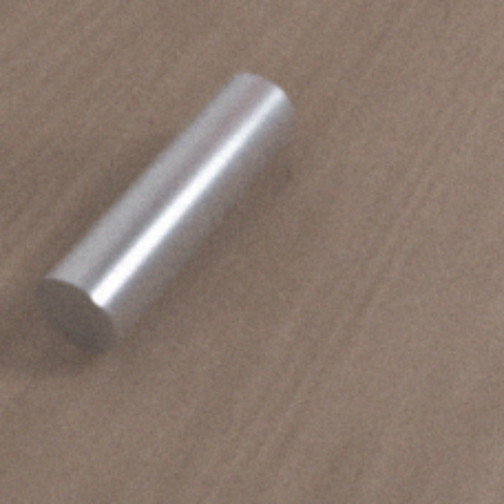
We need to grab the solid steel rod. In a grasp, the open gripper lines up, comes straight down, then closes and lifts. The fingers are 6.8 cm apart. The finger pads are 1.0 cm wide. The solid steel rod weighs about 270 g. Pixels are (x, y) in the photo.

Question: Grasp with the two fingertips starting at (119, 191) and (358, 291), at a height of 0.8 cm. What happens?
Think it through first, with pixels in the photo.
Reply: Way in: clear.
The fingers overlap it by 1.5 cm from their tips.
Width at the pads: 2.2 cm
Once gripped, the pads press on it head-on.
Weight: about 270 g
Center of mass: (174, 204), 0.0 cm horizontally from the middle of where it's gripped
The pads can hold that.
Answer: It's held firmly, and lifts cleanly.
